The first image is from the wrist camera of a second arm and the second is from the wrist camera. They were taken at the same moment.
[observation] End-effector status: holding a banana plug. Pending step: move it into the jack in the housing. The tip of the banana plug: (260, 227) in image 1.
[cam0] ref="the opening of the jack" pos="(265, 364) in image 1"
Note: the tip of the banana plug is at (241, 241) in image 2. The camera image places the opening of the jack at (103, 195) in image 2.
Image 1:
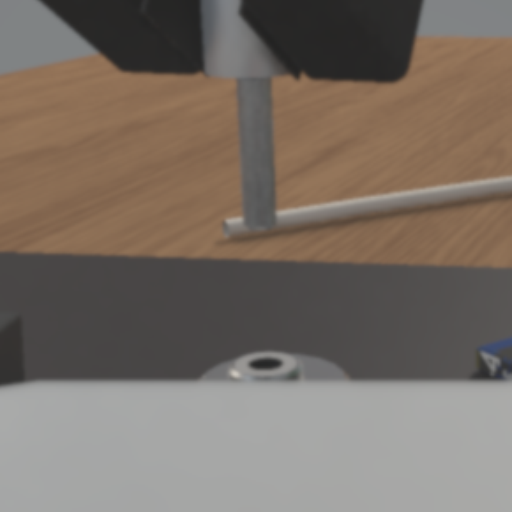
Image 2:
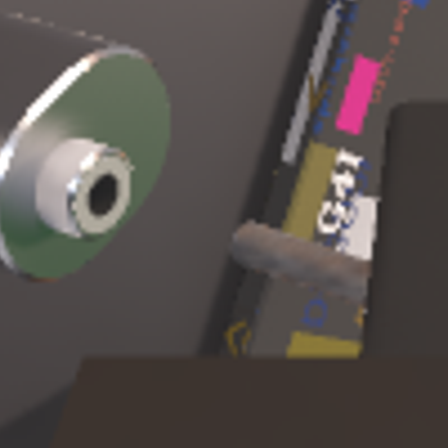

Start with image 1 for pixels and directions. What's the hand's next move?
It's lined up and straight, so guide it straight in.
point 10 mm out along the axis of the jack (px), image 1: (262, 285)
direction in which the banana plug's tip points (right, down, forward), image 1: [0.02, 0.95, 0.32]
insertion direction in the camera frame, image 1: [0.02, 0.95, 0.32]
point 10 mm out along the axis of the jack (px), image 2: (181, 221)
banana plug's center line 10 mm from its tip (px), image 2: (327, 270)
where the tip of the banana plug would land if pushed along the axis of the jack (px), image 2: (103, 194)
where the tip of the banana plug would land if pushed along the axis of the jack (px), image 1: (266, 363)
